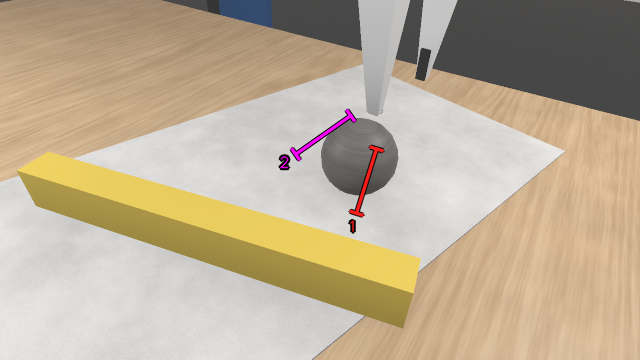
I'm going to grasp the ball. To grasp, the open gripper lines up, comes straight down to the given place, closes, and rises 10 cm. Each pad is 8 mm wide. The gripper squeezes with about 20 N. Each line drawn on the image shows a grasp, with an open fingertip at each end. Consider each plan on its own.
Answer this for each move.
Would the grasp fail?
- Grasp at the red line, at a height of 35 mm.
Yes
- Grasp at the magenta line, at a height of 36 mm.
Yes
